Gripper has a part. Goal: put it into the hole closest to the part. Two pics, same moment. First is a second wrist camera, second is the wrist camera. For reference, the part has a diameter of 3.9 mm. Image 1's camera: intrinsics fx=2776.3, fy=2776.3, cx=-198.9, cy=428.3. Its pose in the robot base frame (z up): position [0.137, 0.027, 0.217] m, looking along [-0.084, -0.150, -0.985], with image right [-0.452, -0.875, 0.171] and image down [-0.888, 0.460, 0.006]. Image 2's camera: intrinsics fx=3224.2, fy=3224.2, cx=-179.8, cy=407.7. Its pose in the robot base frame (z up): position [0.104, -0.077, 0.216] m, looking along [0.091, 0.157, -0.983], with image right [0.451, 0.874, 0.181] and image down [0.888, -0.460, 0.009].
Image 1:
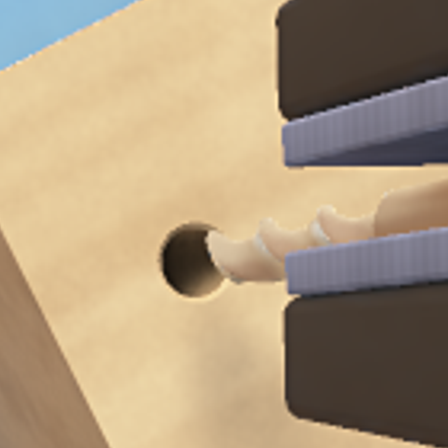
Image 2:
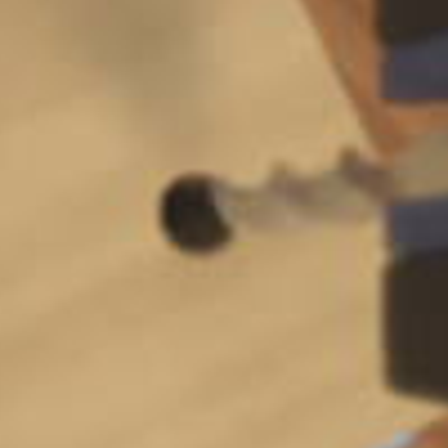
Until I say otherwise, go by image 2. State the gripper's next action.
It's lined up and straight, so guide it straight in.
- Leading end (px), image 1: (226, 257)
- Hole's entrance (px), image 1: (196, 262)
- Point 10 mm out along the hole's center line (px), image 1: (248, 253)
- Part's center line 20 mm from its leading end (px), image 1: (342, 236)
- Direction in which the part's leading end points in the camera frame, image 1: [-0.17, 0.00, 0.99]
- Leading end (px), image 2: (233, 204)
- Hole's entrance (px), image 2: (199, 210)
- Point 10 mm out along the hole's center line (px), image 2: (256, 200)
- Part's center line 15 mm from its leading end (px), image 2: (331, 188)
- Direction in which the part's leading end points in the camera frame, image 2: [-0.19, -0.01, 0.98]
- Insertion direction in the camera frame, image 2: [-0.18, -0.01, 0.98]
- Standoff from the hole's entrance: 6 mm
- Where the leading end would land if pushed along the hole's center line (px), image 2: (199, 210)
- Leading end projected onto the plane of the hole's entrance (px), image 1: (196, 262)
